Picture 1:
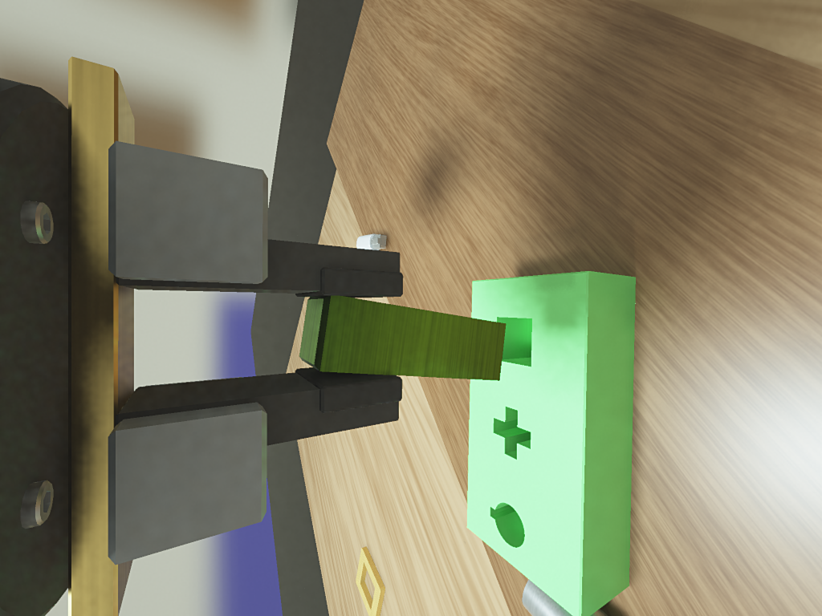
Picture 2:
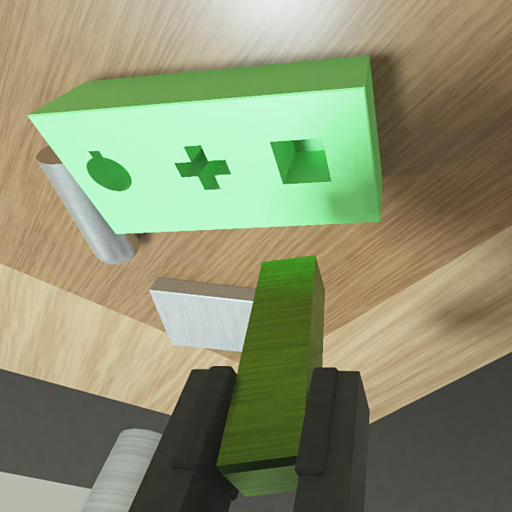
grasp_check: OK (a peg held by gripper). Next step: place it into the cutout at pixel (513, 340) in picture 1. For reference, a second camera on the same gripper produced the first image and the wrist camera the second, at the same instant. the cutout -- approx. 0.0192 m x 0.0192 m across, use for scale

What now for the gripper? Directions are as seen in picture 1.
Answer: Swing the peg's back end 7° toward the bottom of the picture, pivoting on its tip. Move the peg 2.6 mm toward the top of the picture and 20.4 mm to the far side. Then guide it straight in.

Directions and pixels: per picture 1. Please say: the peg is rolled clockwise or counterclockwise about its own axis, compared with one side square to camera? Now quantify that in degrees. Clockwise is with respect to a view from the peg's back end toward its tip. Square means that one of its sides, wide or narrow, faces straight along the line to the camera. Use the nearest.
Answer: 2° clockwise
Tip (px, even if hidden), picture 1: [486, 349]
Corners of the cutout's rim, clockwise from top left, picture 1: [496, 316], [532, 318], [531, 366], [495, 360]
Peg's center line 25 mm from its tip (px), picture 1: [419, 341]
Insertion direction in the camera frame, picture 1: [0.85, 0.02, 0.52]
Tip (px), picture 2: [295, 273]
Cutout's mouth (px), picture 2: [301, 162]
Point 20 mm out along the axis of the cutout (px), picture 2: [289, 196]
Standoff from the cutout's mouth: 34.9 mm
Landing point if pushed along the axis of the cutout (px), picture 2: [313, 204]
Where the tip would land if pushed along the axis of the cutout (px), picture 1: [556, 345]
